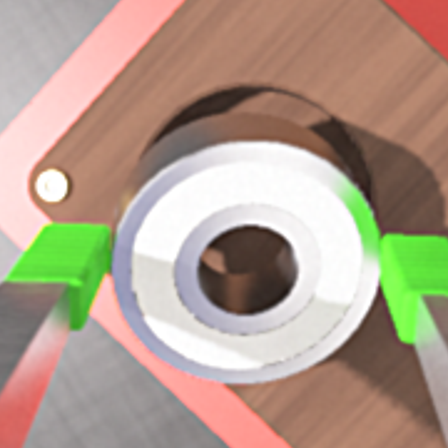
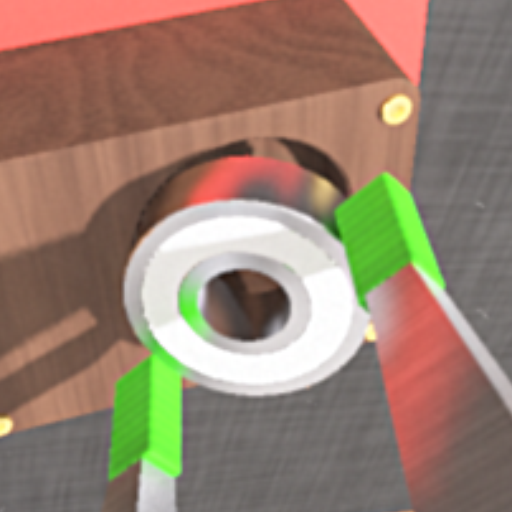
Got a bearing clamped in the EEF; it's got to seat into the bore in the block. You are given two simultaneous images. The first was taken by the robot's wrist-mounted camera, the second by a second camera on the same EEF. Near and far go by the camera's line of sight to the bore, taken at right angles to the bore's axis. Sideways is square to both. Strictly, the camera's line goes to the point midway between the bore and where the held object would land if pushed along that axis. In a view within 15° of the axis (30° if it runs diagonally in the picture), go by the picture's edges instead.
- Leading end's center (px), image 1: [240, 232]
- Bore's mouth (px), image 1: [252, 206]
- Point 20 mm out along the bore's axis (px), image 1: [240, 212]
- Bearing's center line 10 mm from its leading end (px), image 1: [246, 259]
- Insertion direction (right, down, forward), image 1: [0.07, -0.07, 1.00]
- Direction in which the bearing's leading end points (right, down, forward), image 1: [-0.13, -0.42, 0.90]
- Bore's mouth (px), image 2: [245, 233]
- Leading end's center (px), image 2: [252, 257]
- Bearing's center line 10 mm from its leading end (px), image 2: [246, 292]
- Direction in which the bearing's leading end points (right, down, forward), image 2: [0.14, -0.59, 0.80]
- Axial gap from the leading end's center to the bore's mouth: 10.6 mm
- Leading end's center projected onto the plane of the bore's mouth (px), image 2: [235, 221]
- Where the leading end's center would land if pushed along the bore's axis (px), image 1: [246, 228]
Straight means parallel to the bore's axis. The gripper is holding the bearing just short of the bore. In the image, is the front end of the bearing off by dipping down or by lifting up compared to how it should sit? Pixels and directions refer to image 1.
up
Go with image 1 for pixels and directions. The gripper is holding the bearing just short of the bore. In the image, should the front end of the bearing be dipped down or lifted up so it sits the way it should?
down
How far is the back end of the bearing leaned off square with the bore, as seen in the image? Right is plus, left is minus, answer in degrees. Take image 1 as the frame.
11°
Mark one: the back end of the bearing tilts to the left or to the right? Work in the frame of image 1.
right
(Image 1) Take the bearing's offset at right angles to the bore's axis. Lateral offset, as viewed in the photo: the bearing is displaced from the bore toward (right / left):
Left
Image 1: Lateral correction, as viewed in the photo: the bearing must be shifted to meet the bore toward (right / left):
Right
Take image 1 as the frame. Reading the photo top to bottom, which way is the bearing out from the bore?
Toward the bottom
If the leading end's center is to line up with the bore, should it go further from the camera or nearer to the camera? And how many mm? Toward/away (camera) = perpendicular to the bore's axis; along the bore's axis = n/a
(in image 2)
Further, 4.0 mm
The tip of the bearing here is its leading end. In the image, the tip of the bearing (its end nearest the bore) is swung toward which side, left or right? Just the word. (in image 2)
right
